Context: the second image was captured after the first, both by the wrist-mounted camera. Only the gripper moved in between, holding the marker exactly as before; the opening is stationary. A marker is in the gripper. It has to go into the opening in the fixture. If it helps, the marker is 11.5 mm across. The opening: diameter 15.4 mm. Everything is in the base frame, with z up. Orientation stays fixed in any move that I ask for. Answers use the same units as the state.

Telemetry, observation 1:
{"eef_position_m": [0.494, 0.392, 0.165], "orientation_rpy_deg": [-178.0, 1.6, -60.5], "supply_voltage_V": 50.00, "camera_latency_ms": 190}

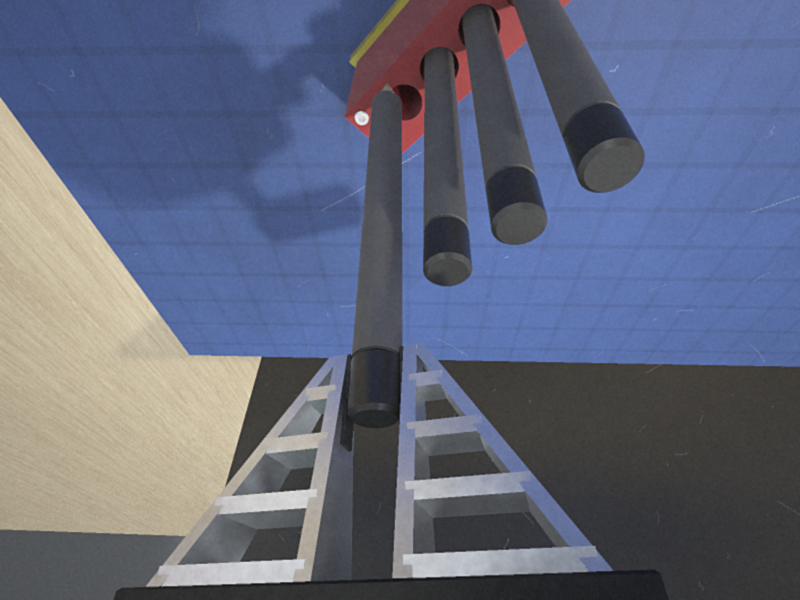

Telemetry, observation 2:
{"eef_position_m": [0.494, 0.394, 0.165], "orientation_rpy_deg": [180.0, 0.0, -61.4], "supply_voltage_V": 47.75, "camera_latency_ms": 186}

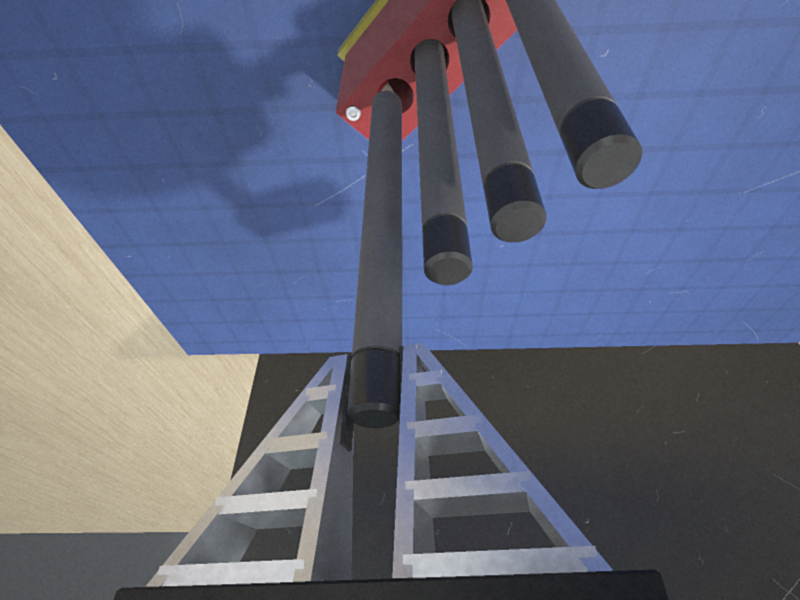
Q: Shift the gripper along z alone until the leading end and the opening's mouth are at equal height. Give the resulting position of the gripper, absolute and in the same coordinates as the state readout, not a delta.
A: [0.494, 0.394, 0.165]
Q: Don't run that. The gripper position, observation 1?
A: [0.494, 0.392, 0.165]
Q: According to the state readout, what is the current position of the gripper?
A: [0.494, 0.394, 0.165]
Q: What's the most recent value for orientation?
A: [180.0, 0.0, -61.4]
